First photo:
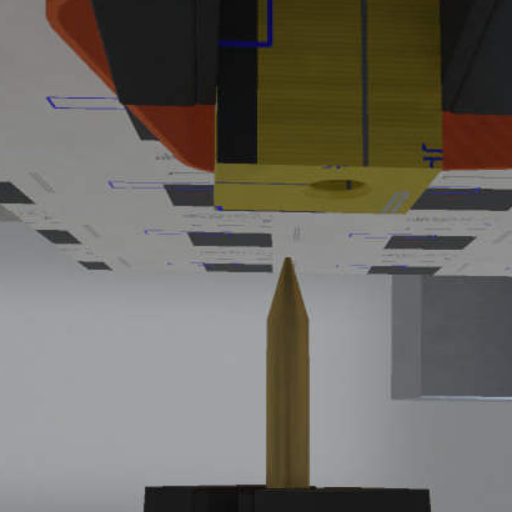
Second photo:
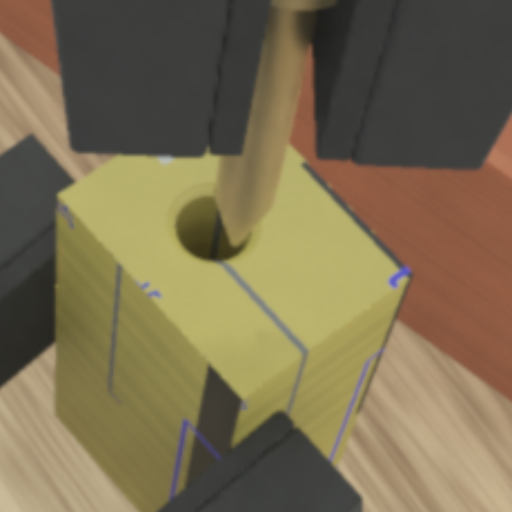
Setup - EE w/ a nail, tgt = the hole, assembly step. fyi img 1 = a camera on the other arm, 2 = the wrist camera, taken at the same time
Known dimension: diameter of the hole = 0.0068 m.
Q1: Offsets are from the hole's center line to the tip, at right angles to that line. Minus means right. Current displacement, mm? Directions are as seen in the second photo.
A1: -2.0 mm

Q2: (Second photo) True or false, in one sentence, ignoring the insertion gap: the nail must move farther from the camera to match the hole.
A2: True, it must move farther from the camera.
